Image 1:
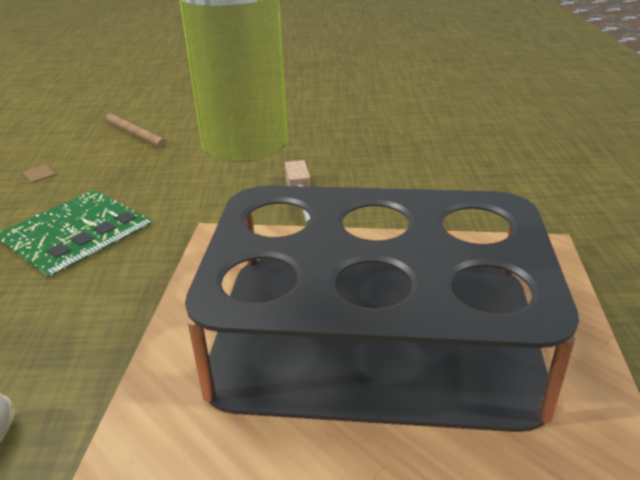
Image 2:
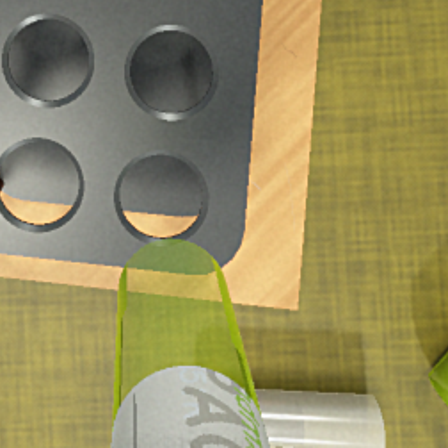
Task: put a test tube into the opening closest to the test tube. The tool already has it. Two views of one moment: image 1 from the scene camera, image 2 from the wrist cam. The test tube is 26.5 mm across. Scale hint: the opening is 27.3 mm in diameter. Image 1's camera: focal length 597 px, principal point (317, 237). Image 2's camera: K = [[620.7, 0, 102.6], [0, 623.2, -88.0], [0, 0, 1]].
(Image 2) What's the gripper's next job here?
It's lined up and straight, so guide it straight in.
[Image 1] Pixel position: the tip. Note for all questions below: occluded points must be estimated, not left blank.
(245, 144)
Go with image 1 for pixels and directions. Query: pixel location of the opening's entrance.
(259, 276)
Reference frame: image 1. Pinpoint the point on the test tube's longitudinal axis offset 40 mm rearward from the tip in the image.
(231, 10)
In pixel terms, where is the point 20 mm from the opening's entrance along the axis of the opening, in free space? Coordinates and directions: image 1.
(254, 229)
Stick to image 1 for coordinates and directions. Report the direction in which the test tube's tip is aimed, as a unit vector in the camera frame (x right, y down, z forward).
[0.03, 0.83, 0.56]
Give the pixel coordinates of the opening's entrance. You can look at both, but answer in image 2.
(161, 198)
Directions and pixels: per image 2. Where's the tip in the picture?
(172, 291)
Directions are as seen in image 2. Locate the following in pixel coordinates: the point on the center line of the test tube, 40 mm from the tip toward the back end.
(186, 423)
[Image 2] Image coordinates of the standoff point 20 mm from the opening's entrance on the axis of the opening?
(164, 227)
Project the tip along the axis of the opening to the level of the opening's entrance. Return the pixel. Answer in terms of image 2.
(162, 198)
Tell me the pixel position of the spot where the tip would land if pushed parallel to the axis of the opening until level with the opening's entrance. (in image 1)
(259, 276)
